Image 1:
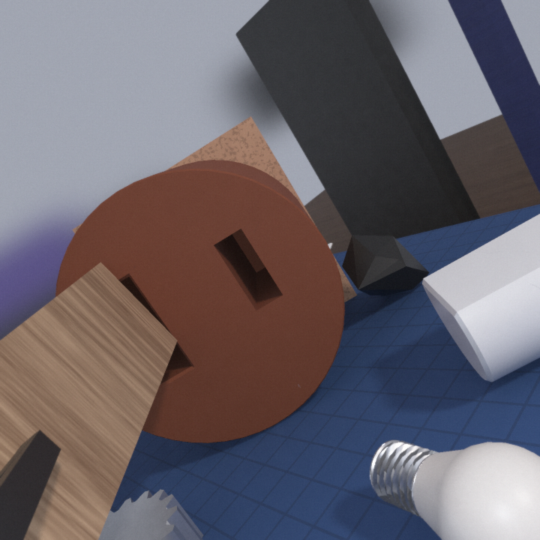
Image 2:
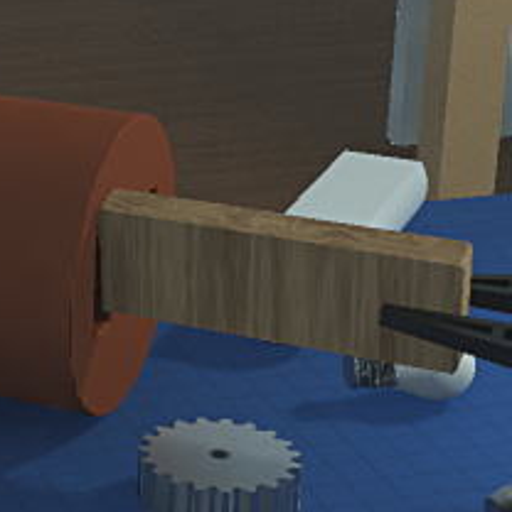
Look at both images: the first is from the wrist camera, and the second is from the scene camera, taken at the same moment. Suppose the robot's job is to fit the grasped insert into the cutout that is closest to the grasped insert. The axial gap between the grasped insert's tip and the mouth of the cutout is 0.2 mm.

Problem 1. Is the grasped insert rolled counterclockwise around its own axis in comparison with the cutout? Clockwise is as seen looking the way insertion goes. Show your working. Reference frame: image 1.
Across its leading end, its midline runs from (89, 276) to (161, 349)
Matched to the cutout, that would run from (96, 271) to (154, 353)
So it's rolled about 9° counterclockwise
So: Yes
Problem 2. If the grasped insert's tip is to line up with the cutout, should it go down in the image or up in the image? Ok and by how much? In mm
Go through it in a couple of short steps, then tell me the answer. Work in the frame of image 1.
Leading end at (126, 313), cutout at (142, 334)
Gap along the axis ≈ 0.2 mm
Pushed straight in, it lands at (126, 313)
Its miss has a component of 20.9 px up in the image
Scale that way ≈ 2.72 px/mm
Offset = 20.9 / 2.72 = 7.7 mm
So: Down, 7.7 mm
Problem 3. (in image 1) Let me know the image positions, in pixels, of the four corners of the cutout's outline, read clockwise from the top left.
(91, 300), (128, 277), (191, 367), (155, 388)
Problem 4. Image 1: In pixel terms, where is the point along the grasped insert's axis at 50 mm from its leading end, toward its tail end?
(76, 379)
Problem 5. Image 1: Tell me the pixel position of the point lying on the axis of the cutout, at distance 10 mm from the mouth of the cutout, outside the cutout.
(135, 345)
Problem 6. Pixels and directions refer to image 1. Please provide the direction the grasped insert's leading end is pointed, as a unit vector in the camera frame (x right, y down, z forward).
[-0.02, -0.23, 0.97]
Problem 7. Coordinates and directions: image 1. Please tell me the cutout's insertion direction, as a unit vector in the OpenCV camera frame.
[-0.02, -0.23, 0.97]
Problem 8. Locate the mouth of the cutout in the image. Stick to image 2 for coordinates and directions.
(104, 275)
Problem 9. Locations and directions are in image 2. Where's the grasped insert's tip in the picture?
(105, 248)
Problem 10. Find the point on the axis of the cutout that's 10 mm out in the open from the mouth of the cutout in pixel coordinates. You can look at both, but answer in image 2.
(134, 280)
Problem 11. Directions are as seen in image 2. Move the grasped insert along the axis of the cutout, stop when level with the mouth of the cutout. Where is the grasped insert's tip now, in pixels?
(104, 248)
